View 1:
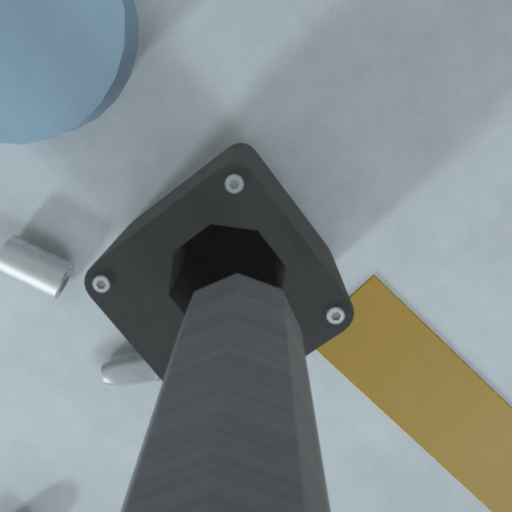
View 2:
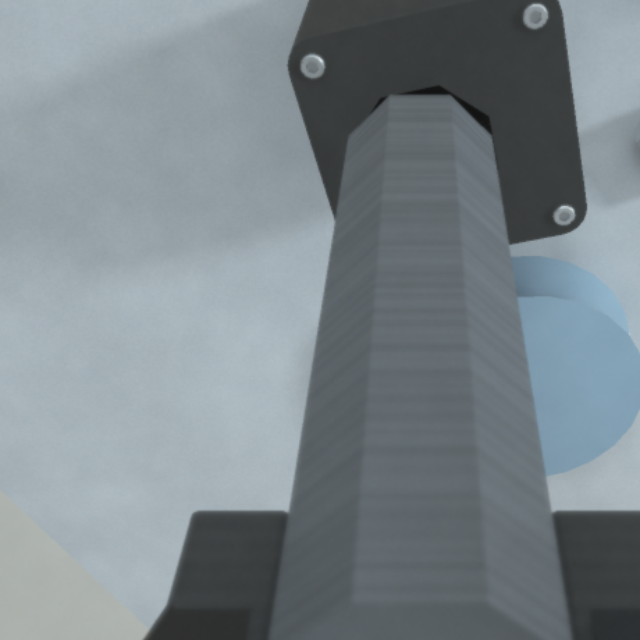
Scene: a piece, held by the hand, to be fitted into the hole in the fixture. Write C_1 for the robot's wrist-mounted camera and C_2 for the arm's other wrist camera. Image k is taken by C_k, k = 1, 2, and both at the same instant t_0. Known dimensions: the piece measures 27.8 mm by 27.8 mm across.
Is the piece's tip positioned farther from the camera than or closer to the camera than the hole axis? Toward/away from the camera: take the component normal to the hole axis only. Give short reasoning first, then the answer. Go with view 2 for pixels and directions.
View 2: tip at (420, 163), hole at (425, 157)
View 1: tip at (239, 331), hole at (226, 281)
Let g be the gap along the axis, d the offset away from view 2's camera, and s the offset to the right in view 2
s ≈ -1.1 mm
In view 2 it looks 1.1 mm out along the axis: 0.41 g + 0.91 d + 0.01 s = 1.1
In view 1 it looks 11.5 mm out along the axis: 0.33 g - 0.78 d + 0.54 s = 11.5
Solving: g = 19.1 mm, d = -7.4 mm
Final answer: closer
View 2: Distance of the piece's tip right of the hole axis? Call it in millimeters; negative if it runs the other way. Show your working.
Tip at (420, 163), hole at (425, 157)
Gap along the axis ≈ 19.2 mm
Pushed straight in, it lands at (420, 125)
Its miss has a component of 4.9 px left
Scale that way ≈ 4.59 px/mm
Offset = 4.9 / 4.59 = 1.1 mm
Final answer: -1.1
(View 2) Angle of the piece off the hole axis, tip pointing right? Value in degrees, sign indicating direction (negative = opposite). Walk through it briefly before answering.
Tip at (420, 163)
50 mm back along its center line: (420, 302)
If it were straight, that would be at (420, 302)
The difference has a component of 0.0 px right
At about 6.52 px/mm, that's 0.0 / 6.52 = 0.0 mm
Its rear end leans asin(0.0 / 50) = 0° that way
Final answer: 0
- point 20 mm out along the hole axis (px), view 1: (222, 308)
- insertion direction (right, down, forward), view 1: [0.06, -0.26, 0.96]
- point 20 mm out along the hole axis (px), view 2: (425, 199)
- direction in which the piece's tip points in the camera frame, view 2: [0.00, -0.59, 0.81]
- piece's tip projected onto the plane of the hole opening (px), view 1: (242, 303)
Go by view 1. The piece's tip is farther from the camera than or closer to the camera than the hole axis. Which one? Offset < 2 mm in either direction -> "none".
farther
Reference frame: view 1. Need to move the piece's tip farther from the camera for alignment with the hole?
no
